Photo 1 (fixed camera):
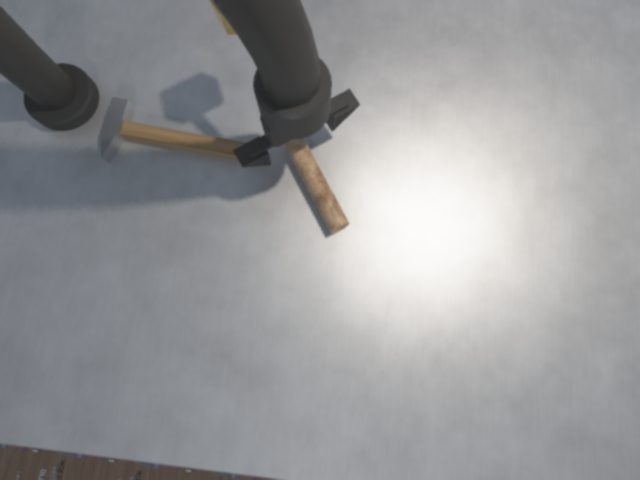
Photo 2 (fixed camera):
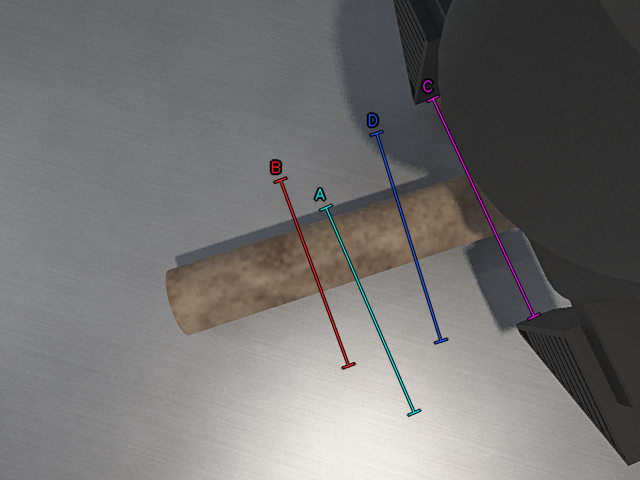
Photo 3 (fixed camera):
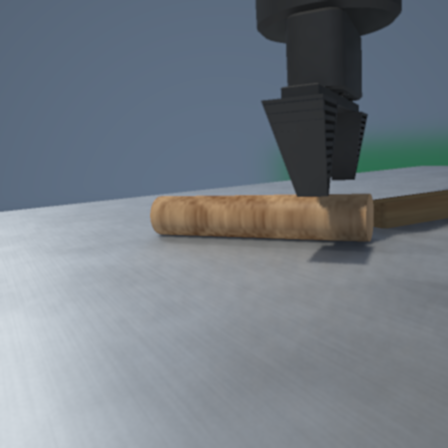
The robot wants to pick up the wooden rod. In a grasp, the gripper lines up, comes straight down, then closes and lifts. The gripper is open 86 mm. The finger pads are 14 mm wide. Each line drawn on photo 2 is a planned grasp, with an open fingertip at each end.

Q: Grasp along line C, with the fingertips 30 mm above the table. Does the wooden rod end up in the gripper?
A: No
